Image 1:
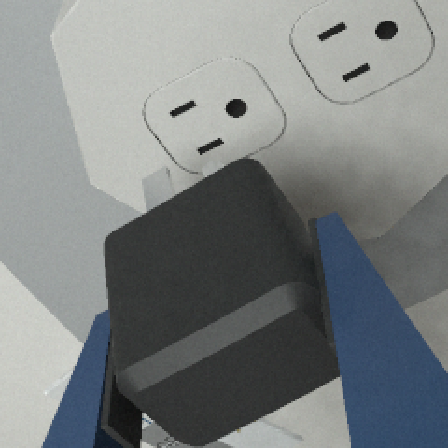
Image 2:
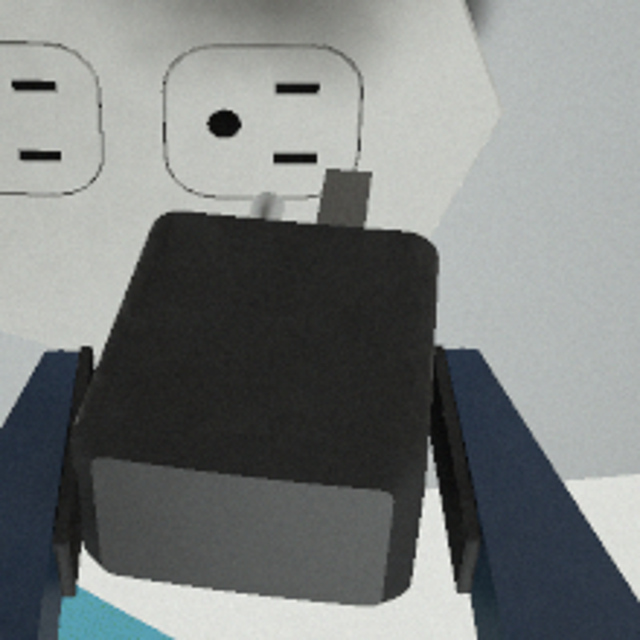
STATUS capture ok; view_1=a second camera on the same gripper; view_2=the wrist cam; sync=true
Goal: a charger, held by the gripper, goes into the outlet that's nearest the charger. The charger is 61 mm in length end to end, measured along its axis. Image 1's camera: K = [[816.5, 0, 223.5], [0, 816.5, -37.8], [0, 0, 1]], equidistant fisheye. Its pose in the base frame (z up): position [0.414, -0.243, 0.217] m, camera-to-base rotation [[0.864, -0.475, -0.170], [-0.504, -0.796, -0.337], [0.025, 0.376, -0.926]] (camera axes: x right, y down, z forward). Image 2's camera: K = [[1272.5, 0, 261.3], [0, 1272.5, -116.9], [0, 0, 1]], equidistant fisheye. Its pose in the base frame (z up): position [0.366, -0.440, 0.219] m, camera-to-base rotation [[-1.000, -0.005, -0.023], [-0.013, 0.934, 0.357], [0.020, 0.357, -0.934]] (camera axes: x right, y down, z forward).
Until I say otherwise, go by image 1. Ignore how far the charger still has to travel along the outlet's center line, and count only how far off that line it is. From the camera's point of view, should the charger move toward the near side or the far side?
Toward the near side.
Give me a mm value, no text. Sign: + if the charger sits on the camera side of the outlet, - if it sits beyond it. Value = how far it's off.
-2.7
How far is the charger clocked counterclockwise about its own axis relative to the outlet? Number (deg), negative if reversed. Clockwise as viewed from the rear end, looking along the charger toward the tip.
0
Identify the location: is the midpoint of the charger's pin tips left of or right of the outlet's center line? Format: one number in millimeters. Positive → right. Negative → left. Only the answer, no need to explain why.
-5.7
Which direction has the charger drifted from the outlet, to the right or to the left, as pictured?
It has drifted to the left.
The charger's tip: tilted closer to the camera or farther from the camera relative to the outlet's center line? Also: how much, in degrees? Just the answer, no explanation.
4 degrees farther
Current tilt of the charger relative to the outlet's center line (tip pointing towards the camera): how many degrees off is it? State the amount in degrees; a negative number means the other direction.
-4
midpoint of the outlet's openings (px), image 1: (215, 118)
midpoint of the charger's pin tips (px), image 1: (190, 182)
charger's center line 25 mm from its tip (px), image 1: (208, 250)
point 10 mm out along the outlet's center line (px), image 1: (215, 142)
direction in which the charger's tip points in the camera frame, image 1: [-0.17, -0.30, 0.94]
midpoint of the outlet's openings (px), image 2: (262, 124)
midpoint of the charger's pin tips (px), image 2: (310, 208)
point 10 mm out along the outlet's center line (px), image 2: (263, 159)
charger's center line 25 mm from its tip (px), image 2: (287, 320)
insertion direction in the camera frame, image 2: [-0.02, -0.36, 0.93]
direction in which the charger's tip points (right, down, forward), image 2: [0.15, -0.34, 0.93]
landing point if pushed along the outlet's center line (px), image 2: (303, 127)
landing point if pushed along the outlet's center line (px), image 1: (191, 128)
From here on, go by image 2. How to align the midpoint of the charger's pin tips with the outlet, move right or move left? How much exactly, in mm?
6.2 mm left
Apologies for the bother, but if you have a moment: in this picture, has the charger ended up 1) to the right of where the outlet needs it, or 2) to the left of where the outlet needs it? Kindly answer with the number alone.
1
